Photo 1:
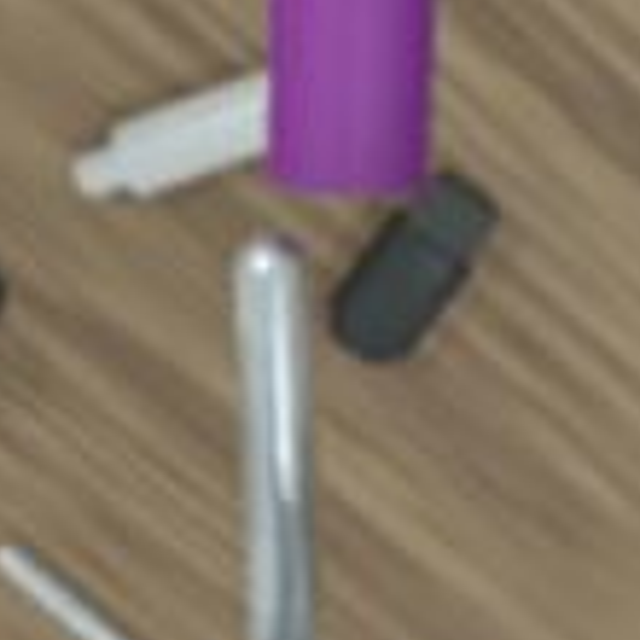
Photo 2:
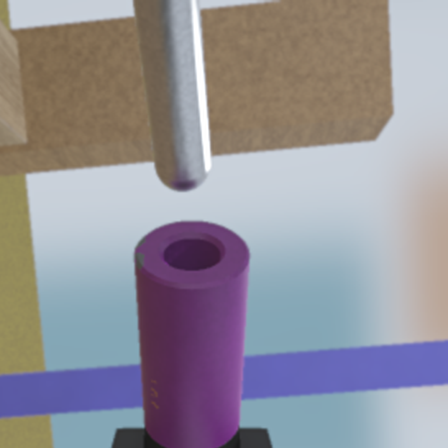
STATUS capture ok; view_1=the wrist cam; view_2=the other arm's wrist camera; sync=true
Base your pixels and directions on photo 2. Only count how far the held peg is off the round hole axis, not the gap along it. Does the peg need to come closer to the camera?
Yes.

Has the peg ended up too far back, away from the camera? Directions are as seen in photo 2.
Yes

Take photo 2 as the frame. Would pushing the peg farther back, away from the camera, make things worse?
Yes

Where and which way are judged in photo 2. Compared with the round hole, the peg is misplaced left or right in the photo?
Left

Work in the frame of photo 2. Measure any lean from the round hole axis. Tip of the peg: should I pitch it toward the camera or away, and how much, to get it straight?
Toward, 3°

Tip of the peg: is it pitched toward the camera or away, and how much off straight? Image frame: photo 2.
Away, 3°

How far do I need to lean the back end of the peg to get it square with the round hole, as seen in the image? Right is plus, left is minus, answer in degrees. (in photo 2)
5°
